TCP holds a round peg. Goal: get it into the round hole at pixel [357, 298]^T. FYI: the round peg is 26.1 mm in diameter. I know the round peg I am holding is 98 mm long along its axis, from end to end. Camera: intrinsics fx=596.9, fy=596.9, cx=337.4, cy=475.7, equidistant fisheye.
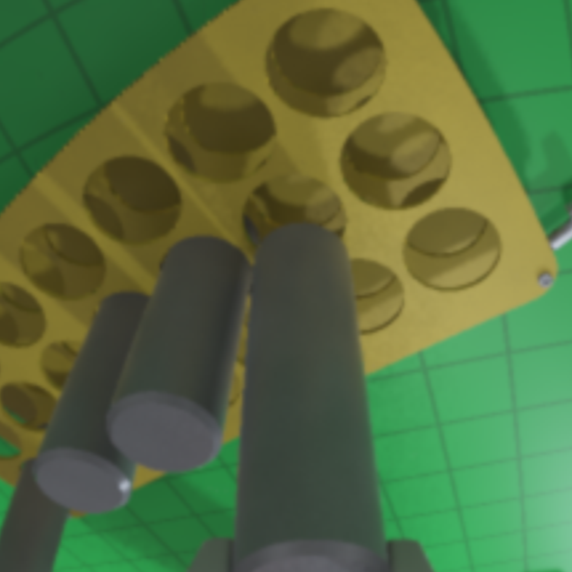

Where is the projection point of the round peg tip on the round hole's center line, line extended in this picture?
[357, 304]

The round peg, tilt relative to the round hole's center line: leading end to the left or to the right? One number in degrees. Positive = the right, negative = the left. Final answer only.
-3

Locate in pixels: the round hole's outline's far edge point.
[355, 335]

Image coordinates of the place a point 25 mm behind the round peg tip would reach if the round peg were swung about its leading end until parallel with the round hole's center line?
[297, 315]

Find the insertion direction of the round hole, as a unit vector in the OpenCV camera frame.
[0.00, -0.79, 0.61]

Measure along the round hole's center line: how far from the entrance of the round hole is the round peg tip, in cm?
0.31 cm

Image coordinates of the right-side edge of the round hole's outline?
[404, 300]

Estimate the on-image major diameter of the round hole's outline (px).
95

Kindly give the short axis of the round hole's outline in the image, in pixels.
76

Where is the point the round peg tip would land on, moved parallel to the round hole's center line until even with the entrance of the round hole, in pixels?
[302, 255]

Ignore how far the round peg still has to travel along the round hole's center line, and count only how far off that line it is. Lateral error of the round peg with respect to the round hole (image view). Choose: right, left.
Left

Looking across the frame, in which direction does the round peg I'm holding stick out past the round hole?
To the left.

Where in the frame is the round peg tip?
[301, 261]

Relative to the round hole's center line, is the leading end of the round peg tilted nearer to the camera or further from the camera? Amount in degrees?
0°

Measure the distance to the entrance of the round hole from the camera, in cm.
17.7 cm

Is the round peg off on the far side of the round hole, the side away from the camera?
No

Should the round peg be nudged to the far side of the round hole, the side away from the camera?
Yes
